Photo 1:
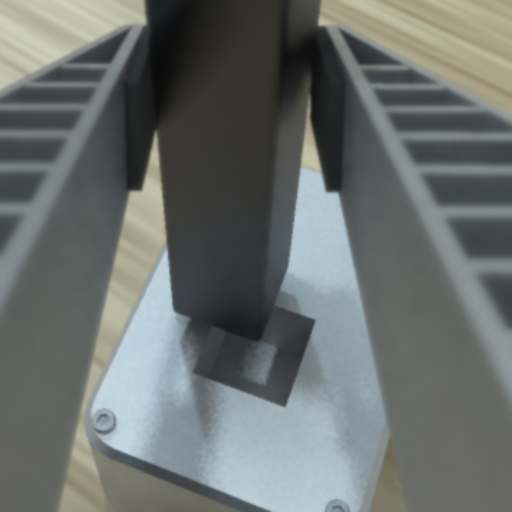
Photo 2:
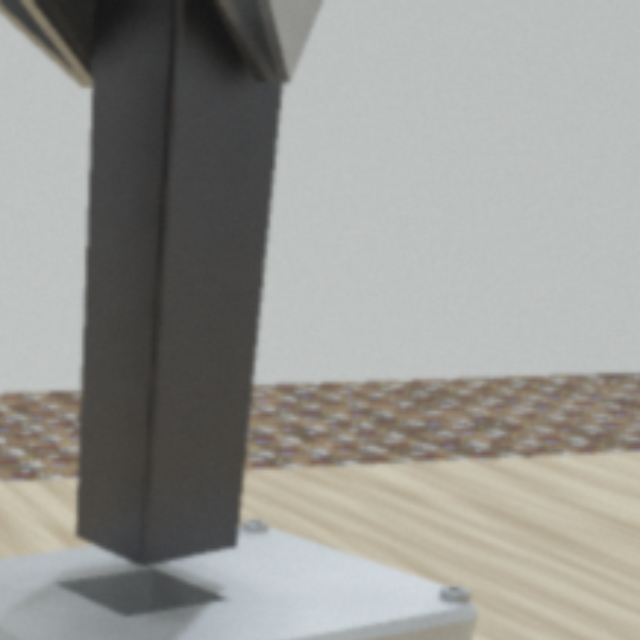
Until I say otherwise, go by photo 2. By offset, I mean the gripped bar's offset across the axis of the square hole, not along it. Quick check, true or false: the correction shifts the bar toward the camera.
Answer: True
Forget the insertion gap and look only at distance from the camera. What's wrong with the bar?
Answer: Too far from the camera.
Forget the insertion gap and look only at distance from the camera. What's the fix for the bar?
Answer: Move it toward the camera.
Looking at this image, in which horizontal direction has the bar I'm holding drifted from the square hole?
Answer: To the right.
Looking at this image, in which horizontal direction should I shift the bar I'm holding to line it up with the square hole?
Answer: To the left.
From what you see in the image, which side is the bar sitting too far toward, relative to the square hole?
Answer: The right
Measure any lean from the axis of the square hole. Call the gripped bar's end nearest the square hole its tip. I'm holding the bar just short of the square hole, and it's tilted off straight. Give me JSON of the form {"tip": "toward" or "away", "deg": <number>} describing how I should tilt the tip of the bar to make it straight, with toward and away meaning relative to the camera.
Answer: {"tip": "toward", "deg": 3}
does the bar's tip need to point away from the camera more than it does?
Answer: no
